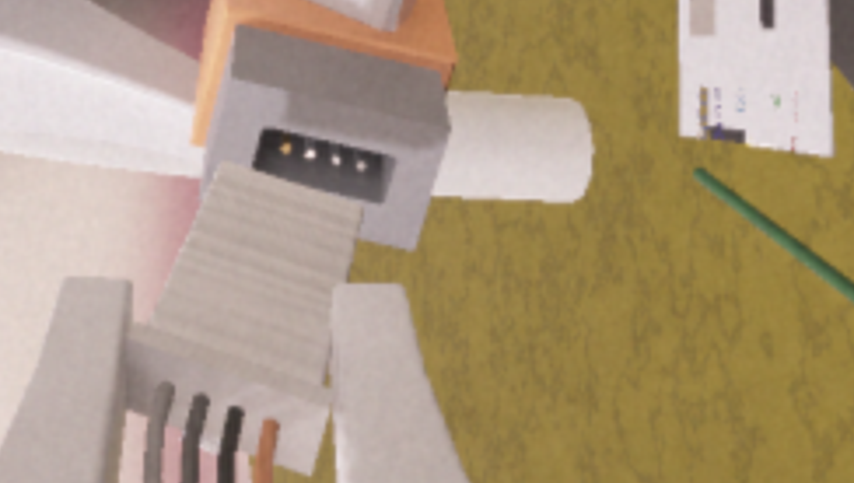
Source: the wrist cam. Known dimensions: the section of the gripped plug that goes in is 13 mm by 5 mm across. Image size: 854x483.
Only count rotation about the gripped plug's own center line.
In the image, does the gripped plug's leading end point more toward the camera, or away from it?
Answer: Away
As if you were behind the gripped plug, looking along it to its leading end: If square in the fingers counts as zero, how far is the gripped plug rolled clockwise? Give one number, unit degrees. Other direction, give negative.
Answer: 12
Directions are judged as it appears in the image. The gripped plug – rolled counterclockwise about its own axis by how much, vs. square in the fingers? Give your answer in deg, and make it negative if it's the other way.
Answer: -12
